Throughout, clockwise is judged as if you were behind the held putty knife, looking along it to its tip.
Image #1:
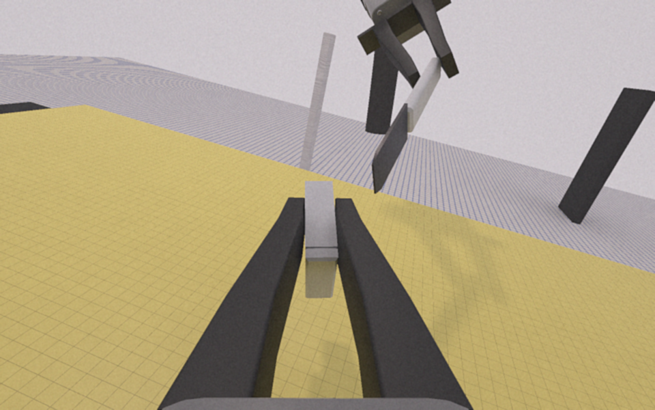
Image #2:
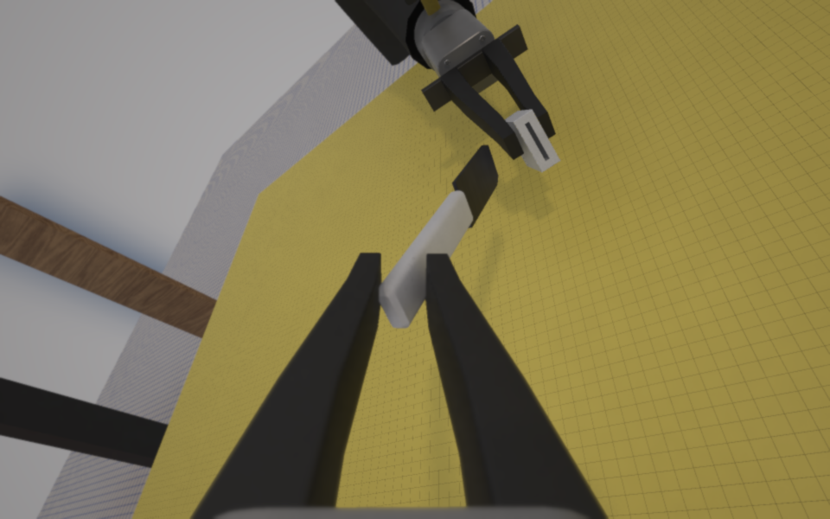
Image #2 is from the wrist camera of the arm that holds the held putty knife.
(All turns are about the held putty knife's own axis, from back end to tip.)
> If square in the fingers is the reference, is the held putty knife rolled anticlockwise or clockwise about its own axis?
anticlockwise
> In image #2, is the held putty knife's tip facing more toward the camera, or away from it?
away
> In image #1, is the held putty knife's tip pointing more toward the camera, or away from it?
toward
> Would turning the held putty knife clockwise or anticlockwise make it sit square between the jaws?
clockwise
